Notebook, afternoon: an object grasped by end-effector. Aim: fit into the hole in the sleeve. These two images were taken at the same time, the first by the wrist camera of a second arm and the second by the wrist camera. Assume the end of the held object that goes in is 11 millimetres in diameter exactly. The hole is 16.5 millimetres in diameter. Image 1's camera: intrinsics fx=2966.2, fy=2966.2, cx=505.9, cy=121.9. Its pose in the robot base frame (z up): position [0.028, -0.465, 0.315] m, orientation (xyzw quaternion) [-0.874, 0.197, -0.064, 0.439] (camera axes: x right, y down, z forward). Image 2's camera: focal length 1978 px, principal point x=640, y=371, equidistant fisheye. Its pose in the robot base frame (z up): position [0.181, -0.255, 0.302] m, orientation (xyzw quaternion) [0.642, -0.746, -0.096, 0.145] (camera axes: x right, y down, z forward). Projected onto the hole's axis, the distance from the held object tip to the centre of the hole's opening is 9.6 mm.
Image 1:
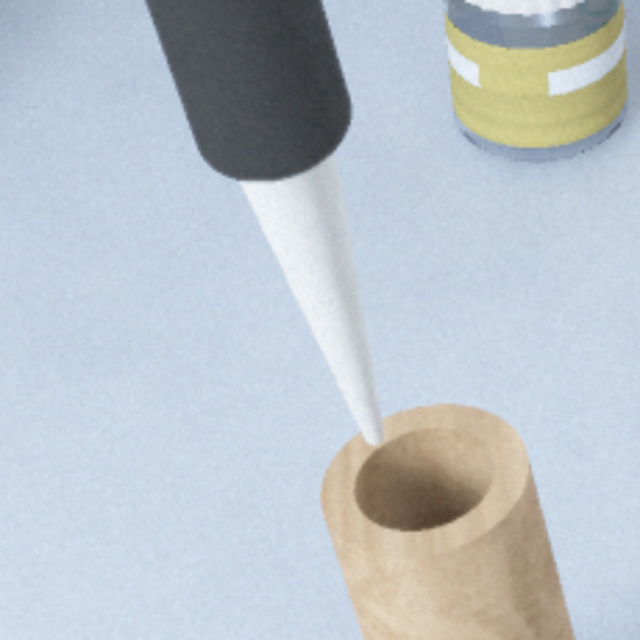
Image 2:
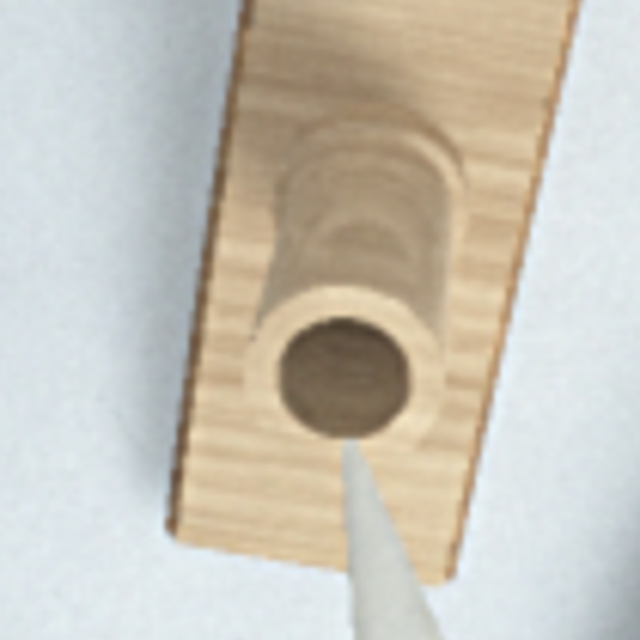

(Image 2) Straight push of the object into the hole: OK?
Not yet. Tilt the object's back end 10° left, pivoting on its tip. Shift the object 4 mm towards the camera. Then push it straight in.
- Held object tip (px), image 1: x=374, y=436
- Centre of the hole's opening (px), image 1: x=424, y=478
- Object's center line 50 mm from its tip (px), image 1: x=281, y=145
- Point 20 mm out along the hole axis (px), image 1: x=387, y=351
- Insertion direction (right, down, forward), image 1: [0.19, 0.78, 0.60]
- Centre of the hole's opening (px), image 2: x=344, y=379
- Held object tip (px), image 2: x=350, y=447
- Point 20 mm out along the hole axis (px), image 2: x=332, y=460
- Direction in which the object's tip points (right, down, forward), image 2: [-0.24, -0.45, 0.86]
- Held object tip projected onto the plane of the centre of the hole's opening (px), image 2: x=355, y=409
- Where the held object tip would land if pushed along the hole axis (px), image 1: x=392, y=496
